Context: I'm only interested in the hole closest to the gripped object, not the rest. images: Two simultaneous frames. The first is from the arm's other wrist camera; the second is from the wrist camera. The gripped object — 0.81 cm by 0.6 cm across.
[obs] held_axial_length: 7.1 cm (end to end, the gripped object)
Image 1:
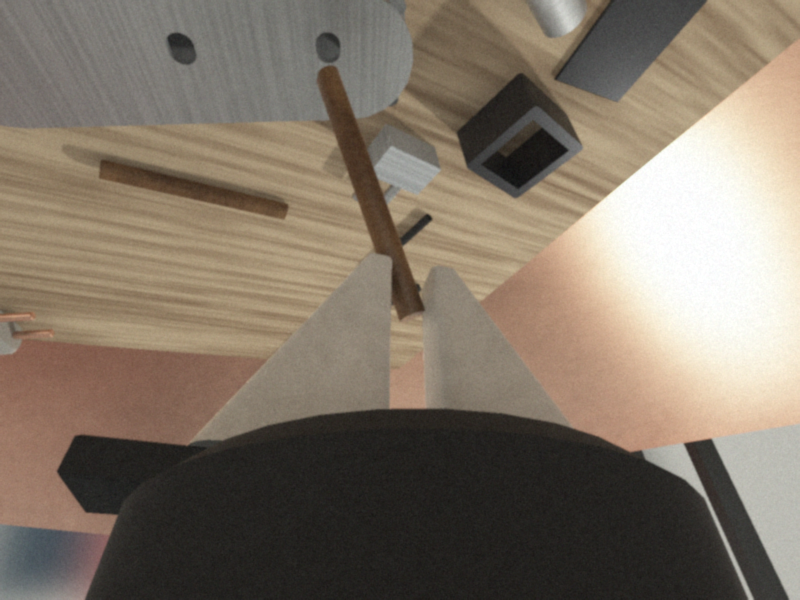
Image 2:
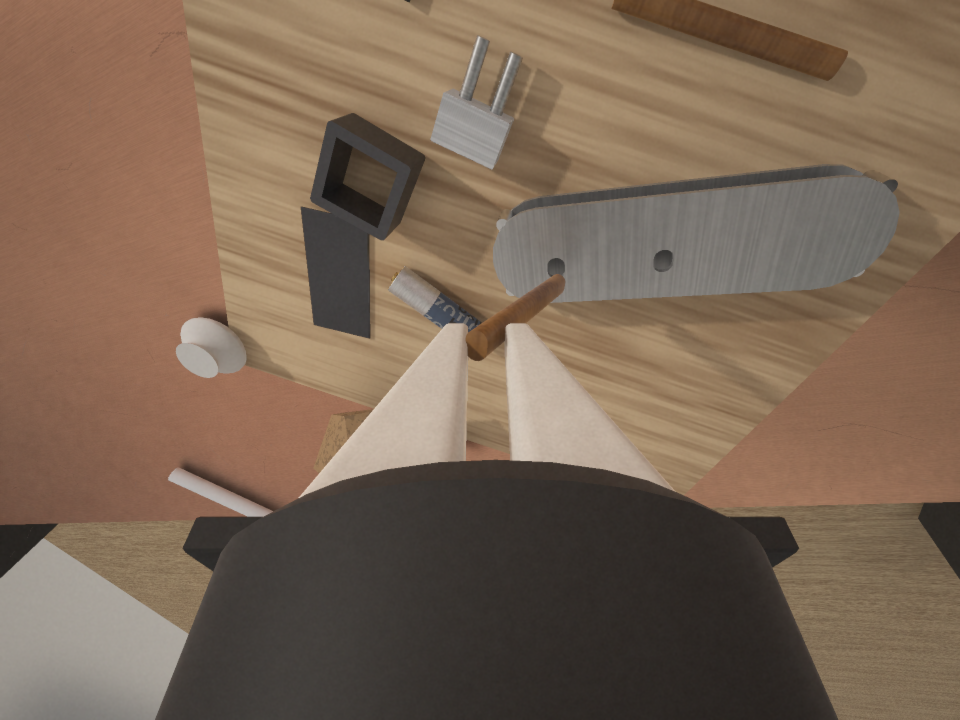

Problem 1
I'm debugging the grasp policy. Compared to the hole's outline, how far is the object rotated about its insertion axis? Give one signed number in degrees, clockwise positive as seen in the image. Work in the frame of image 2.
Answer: 10.5°

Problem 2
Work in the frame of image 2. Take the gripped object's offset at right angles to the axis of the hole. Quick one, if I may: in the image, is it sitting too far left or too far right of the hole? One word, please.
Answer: right

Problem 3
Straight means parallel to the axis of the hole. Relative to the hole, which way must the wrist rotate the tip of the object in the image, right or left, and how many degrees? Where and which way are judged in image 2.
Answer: Left, 14.6 degrees

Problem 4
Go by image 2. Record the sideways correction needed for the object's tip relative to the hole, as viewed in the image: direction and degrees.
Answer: Left, 14.6°

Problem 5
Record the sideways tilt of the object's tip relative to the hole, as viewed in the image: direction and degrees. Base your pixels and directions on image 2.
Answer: Right, 14.6°

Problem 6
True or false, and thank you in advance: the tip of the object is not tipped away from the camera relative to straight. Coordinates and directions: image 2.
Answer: False
